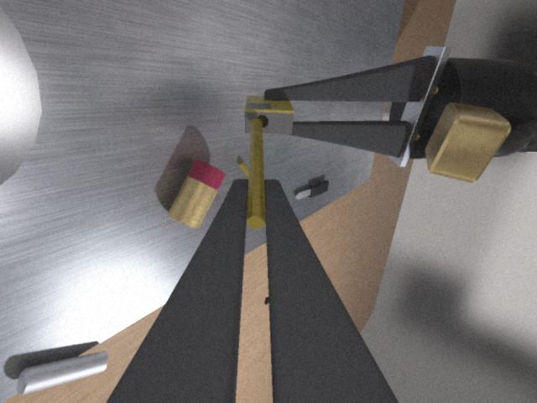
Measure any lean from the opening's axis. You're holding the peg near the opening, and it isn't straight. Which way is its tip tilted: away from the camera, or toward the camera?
toward
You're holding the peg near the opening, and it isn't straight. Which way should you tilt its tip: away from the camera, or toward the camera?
away
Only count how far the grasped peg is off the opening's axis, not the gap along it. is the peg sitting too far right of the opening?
no
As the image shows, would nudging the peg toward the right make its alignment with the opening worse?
No
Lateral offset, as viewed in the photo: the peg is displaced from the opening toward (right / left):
Left
